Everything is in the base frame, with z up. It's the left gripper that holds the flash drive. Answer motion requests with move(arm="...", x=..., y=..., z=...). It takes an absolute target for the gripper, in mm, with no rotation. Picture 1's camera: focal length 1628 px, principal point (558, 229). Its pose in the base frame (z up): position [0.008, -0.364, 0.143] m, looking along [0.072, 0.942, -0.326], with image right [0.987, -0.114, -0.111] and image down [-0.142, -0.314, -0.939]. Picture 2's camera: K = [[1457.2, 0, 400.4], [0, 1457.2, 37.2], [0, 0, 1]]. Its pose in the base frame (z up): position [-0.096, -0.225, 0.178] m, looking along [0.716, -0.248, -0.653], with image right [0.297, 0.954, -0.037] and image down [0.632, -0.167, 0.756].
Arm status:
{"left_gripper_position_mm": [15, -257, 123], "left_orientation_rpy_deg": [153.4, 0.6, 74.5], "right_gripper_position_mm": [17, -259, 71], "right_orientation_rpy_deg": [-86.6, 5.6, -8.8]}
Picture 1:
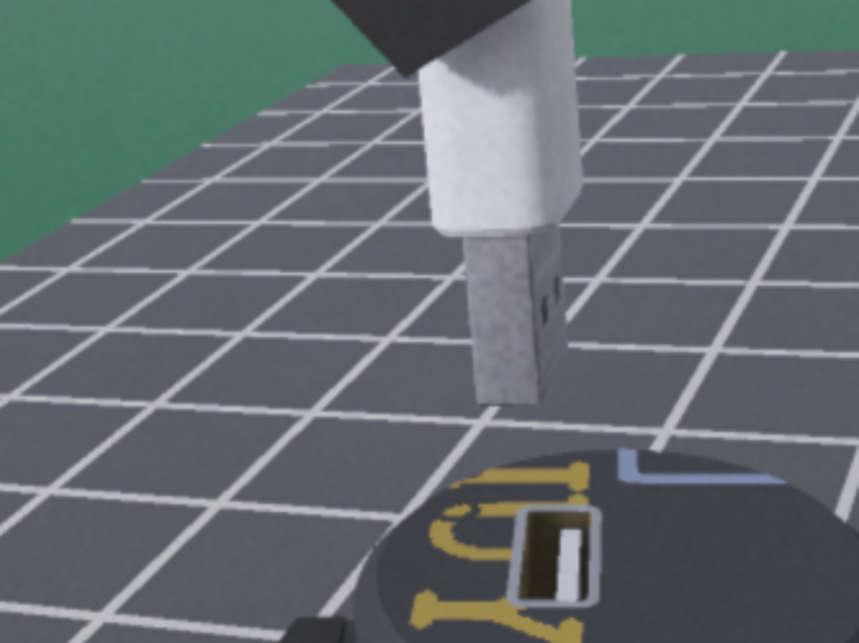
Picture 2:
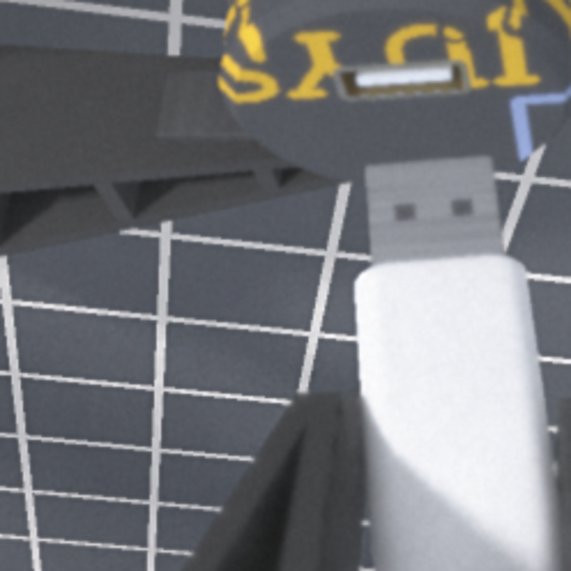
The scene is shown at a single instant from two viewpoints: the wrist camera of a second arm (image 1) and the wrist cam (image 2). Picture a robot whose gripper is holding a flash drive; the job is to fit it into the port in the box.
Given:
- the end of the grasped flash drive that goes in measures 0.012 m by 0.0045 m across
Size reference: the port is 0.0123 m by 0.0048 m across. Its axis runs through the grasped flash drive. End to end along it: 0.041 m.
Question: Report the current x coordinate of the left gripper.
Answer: 15
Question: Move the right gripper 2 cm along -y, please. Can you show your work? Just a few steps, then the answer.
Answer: Now at [17, -259, 71]
Move by [0, -20, 0]
x: 17 + 0 = 17
y: -259 - 20 = -279
z: 71 + 0 = 71
Answer: move(arm="right", x=17, y=-279, z=71)
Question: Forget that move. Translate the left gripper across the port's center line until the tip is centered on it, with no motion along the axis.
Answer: move(arm="left", x=17, y=-260, z=123)
